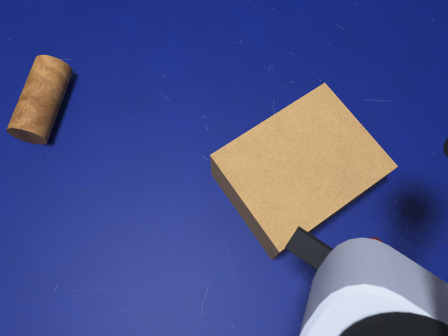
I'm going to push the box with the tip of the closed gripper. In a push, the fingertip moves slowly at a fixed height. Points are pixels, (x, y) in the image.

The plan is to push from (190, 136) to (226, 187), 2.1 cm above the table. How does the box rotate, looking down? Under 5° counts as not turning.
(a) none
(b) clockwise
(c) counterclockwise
c
